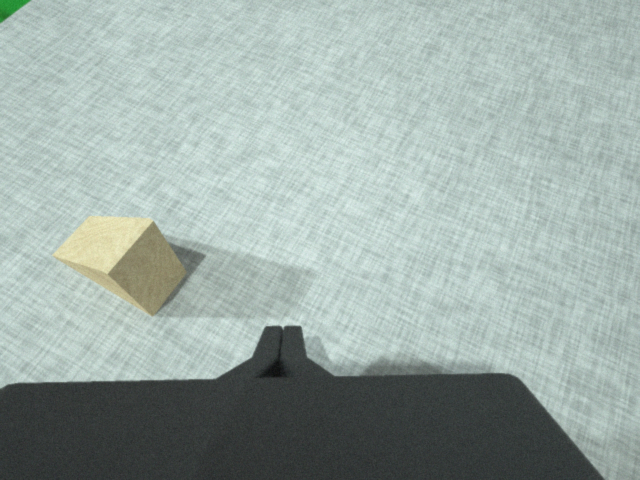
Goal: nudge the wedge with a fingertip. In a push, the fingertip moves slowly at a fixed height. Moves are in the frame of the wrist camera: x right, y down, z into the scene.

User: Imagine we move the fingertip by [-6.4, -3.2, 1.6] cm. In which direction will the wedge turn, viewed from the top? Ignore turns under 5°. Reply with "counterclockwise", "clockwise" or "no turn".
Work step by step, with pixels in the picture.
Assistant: The push goes from [283, 344] to [119, 251].
In the picture, it goes mostly left.
The center of mass is at [121, 258]. Projected to the push's height, it's at [106, 242].
The push's line passes through the center of mass.
Pushing left, through the center of mass, slides it with almost no turn.
Answer: no turn

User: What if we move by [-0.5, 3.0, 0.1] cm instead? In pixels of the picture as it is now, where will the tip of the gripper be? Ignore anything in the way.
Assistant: [270, 429]

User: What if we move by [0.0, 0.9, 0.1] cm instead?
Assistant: [283, 370]
